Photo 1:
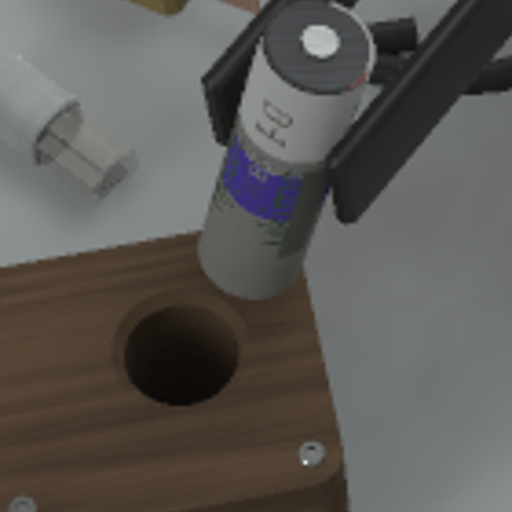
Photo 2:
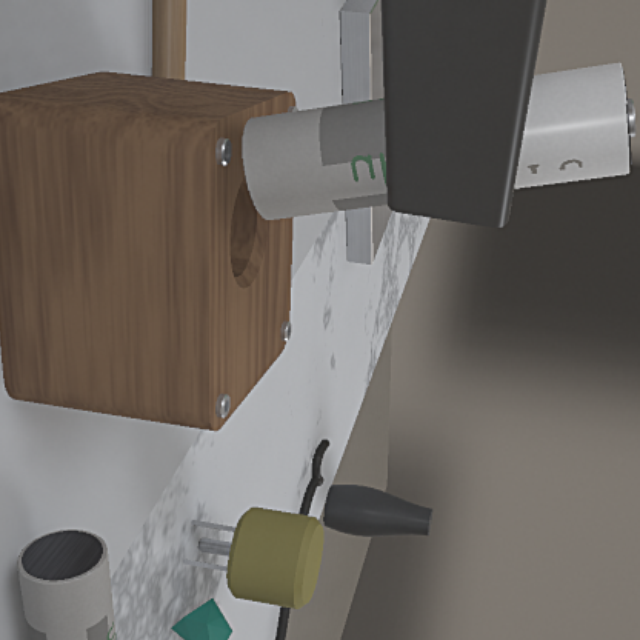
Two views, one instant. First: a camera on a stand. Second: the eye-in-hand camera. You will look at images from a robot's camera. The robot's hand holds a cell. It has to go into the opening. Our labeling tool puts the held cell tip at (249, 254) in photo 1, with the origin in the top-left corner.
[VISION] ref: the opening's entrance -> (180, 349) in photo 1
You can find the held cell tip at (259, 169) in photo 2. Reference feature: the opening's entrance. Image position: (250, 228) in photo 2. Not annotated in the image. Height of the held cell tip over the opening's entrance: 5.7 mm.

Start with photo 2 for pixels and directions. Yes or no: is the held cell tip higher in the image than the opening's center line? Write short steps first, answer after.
Tip at (259, 169), opening at (250, 228)
Gap along the axis ≈ 5.7 mm
Pushed straight in, it lands at (229, 166)
Its miss has a component of 59.3 px up in the image
Scale that way ≈ 5.3 px/mm
Offset = 59.3 / 5.3 = 11.2 mm
Final answer: Yes
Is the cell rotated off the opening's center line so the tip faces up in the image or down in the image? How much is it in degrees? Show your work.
Tip at (259, 169)
50 mm back along its center line: (536, 131)
If it were straight, that would be at (535, 202)
The difference has a component of 70.8 px up in the image
At about 5.93 px/mm, that's 70.8 / 5.93 = 11.9 mm
Its rear end leans asin(11.9 / 50) = 14° that way, so its tip points down in the image
Final answer: Down, 14°
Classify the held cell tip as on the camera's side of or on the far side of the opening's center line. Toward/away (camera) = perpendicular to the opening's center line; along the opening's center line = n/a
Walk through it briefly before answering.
Photo 2: tip at (259, 169), opening at (250, 228)
Photo 1: tip at (249, 254), opening at (180, 349)
Let g be the gap along the axis, d the offset away from photo 2's camera, and s the offset downward in photo 2
s ≈ -11.2 mm
In photo 2 it looks 0.4 mm out along the axis: 0.95 g + 0.3 d + 0.01 s = 0.4
In photo 1 it looks 14.0 mm out along the axis: 0.49 g - 0.84 d + 0.22 s = 14.0
Solving: g = 5.7 mm, d = -16.3 mm
Final answer: Camera's side
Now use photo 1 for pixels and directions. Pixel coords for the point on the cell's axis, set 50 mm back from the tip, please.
(301, 97)
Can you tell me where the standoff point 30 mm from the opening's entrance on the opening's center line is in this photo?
(163, 261)
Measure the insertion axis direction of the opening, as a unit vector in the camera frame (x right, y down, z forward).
[-0.02, 0.43, 0.90]
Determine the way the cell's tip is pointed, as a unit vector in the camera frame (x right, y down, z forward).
[-0.26, 0.43, 0.87]
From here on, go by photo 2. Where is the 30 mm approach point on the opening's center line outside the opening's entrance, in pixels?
(397, 247)
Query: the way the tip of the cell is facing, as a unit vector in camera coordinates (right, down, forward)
[-0.98, 0.09, 0.19]
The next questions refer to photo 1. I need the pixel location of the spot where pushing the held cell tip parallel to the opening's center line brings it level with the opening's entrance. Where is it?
(252, 271)
